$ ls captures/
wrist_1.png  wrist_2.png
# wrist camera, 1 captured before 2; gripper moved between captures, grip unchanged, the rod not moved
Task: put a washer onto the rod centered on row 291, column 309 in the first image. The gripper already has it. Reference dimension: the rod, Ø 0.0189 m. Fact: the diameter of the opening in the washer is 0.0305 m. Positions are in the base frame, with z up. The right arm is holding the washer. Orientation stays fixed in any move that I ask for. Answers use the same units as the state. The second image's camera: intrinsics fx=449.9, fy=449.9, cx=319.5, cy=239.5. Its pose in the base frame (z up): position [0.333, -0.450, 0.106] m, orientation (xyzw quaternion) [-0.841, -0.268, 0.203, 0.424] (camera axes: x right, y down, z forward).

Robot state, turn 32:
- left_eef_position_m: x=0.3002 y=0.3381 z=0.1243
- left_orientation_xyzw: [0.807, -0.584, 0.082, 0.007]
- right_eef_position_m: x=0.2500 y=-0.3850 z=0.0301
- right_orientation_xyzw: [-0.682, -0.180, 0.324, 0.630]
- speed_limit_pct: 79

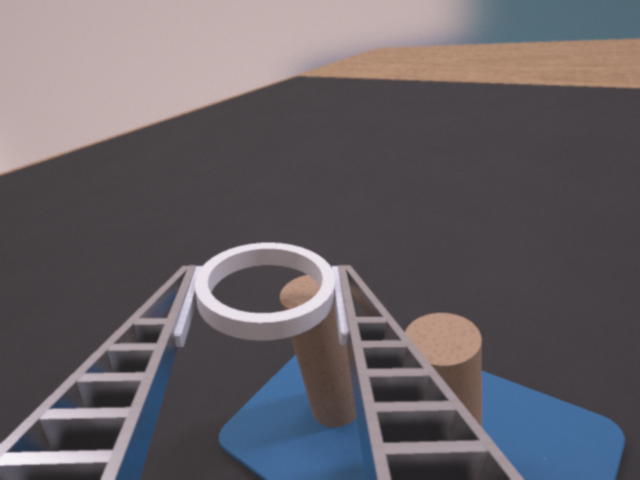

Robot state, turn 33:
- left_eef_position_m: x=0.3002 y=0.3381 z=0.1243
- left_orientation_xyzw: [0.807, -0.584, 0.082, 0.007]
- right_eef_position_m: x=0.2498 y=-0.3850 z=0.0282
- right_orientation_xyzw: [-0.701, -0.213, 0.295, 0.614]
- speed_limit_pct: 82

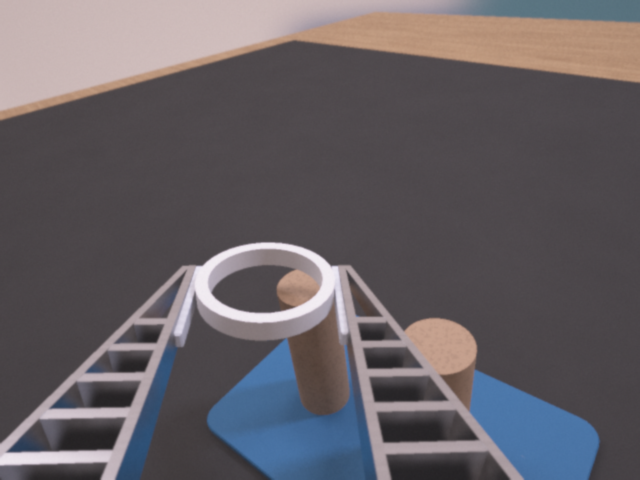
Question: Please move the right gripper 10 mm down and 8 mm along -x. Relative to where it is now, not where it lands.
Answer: x=-0.0080 y=0.0000 z=-0.0100

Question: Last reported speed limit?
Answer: 82%
